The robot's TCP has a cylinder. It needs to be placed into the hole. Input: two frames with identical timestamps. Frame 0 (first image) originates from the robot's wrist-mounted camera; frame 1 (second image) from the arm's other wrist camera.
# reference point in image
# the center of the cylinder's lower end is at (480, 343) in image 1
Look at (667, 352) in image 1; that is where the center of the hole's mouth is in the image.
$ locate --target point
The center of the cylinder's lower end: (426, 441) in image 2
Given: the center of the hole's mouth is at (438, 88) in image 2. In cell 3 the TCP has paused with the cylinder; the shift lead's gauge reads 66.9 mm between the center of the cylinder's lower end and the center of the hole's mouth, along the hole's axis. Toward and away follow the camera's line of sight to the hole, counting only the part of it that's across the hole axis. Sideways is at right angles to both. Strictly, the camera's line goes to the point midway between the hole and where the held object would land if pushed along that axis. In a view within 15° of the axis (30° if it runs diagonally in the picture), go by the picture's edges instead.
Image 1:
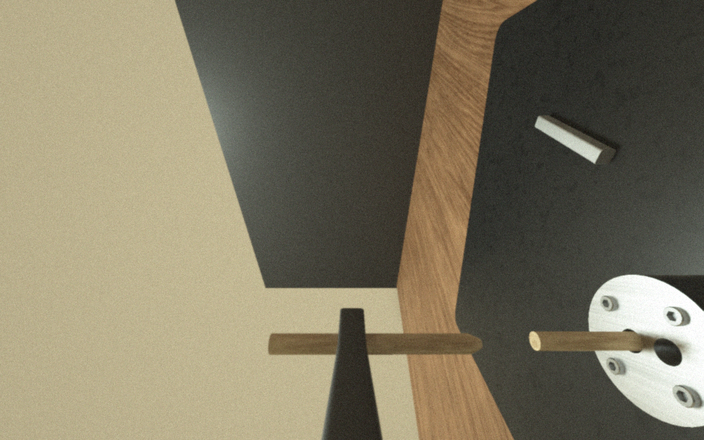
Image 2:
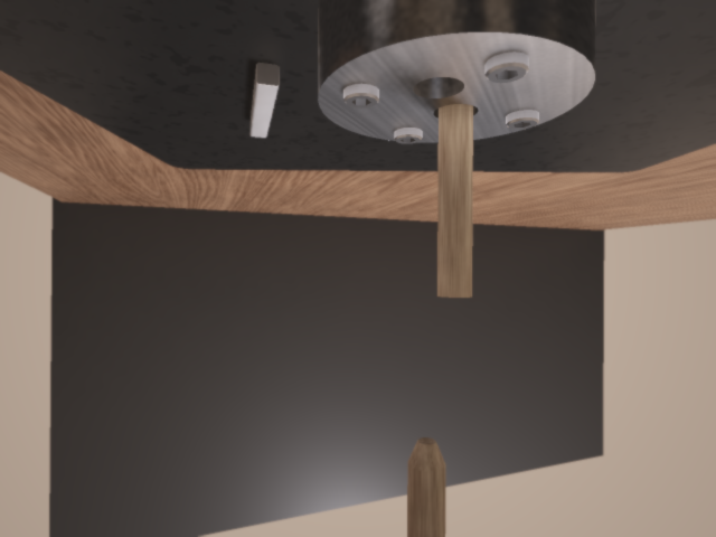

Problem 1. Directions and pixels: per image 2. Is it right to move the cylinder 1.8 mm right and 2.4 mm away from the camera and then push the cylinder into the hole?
No. That move goes the wrong way. Shift the cylinder 1.8 mm right and 2.4 mm towards the camera. Then slide it straight in.
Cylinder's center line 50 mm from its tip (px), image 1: (344, 343)
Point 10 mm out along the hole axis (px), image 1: (639, 352)
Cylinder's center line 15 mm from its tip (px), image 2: (426, 519)
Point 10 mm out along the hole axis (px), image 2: (438, 141)
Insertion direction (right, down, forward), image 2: [0.01, -1.00, 0.00]
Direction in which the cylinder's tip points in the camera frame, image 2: [0.01, -1.00, 0.01]
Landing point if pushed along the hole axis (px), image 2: (429, 94)
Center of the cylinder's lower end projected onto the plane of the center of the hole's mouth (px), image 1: (661, 343)
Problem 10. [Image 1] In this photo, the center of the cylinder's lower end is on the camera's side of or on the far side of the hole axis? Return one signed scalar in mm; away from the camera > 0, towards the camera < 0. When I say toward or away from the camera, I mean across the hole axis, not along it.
1.0
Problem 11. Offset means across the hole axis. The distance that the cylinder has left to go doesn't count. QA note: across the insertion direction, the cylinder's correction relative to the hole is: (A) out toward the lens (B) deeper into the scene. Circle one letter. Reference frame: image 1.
A
